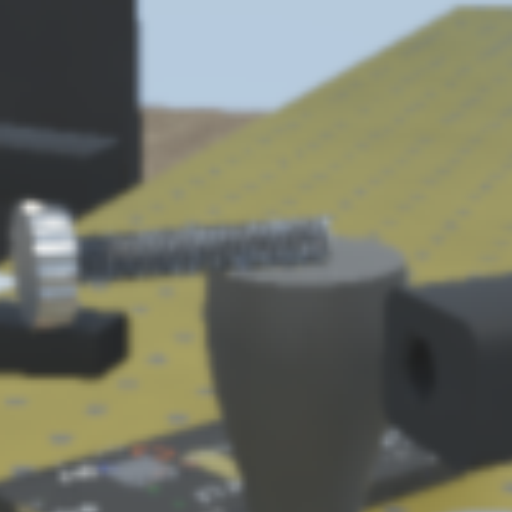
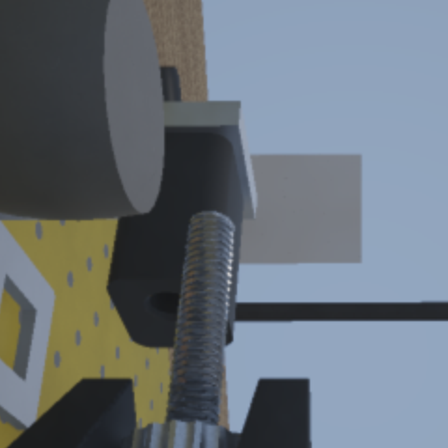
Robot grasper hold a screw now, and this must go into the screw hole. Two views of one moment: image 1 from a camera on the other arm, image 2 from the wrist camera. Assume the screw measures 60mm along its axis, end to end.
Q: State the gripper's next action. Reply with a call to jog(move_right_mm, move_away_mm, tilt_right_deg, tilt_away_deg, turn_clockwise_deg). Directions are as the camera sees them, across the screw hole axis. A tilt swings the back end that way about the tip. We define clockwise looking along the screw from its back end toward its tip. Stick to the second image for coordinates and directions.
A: jog(-7.0, 39.2, 0, 4, 0)
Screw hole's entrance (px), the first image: (415, 368)
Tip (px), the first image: (322, 240)
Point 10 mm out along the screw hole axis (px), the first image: (367, 375)
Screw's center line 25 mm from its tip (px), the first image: (203, 250)
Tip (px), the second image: (211, 225)
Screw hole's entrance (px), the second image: (171, 307)
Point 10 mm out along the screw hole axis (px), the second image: (167, 341)
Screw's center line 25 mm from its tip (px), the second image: (202, 321)
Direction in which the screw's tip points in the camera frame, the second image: [-0.02, -0.85, 0.53]
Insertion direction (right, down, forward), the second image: [0.00, -0.88, 0.47]
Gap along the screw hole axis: 1.8 mm
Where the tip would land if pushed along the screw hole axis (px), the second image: (212, 218)
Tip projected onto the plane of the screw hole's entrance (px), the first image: (331, 240)
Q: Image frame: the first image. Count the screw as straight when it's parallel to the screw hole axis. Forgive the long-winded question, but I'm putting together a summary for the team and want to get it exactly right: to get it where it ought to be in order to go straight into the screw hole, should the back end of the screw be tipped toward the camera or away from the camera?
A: Toward
